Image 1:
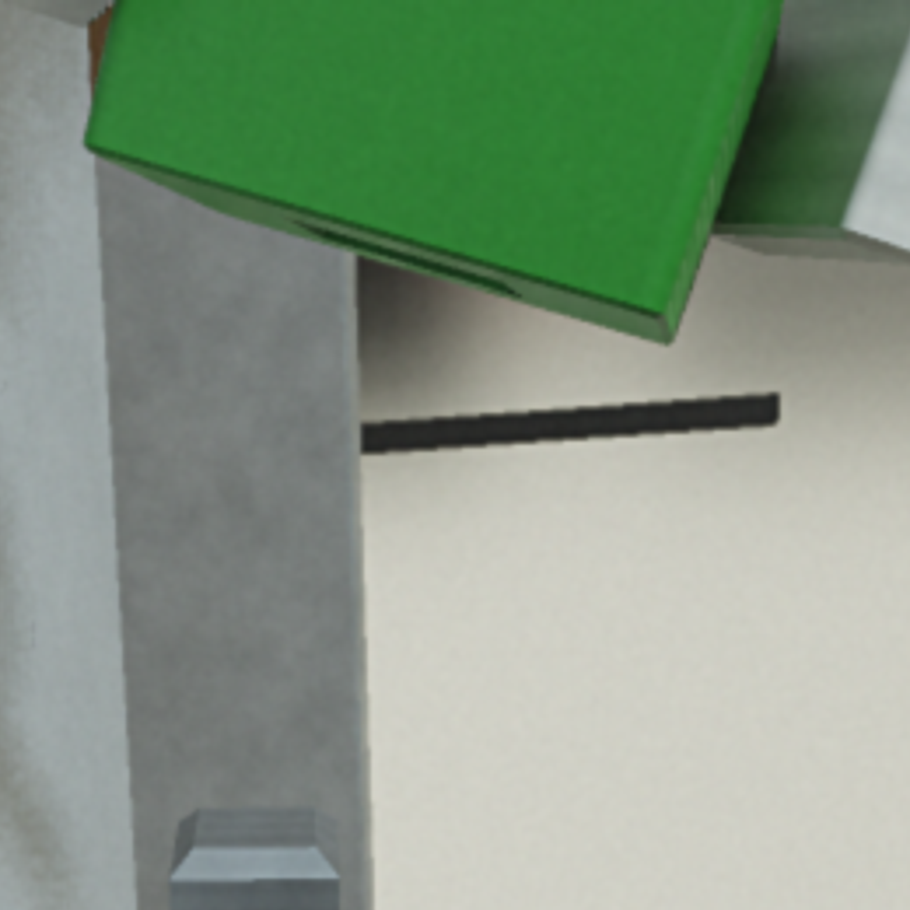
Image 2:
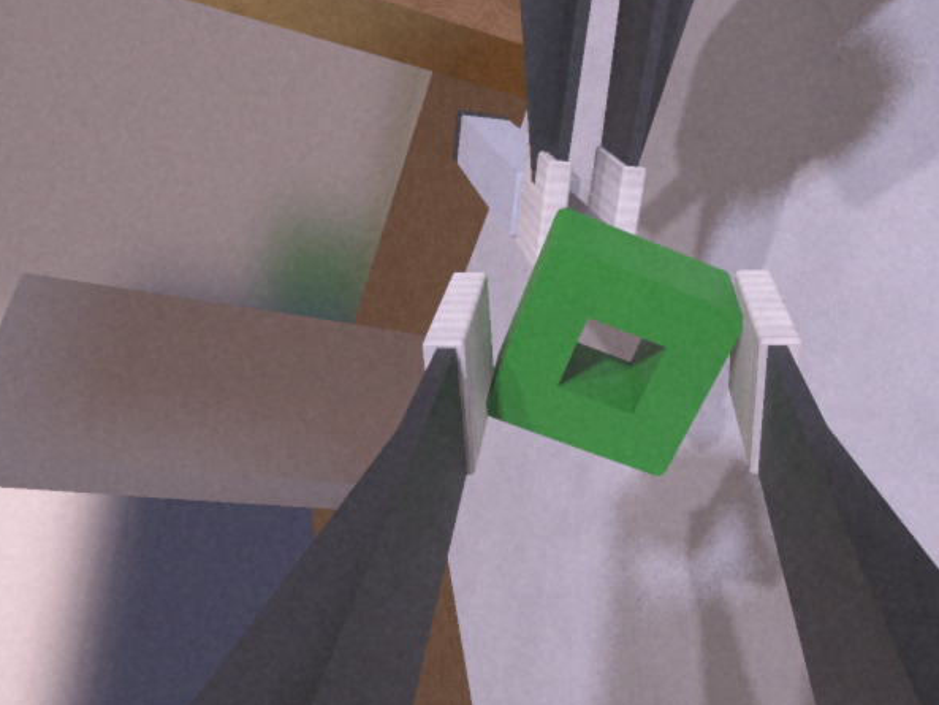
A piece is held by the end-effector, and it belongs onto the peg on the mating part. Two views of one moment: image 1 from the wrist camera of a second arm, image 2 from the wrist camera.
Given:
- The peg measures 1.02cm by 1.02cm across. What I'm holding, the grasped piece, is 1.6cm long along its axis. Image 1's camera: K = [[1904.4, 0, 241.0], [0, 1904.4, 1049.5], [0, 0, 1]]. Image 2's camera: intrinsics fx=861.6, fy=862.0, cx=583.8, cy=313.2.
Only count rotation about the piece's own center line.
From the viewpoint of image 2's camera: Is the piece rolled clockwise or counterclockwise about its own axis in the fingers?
Clockwise
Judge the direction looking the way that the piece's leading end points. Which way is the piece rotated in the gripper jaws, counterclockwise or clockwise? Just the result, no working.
Clockwise
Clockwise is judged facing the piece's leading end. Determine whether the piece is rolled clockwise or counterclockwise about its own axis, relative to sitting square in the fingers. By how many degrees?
Counterclockwise, 23°
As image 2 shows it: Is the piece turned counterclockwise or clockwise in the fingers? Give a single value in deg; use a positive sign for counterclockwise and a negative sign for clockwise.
-23
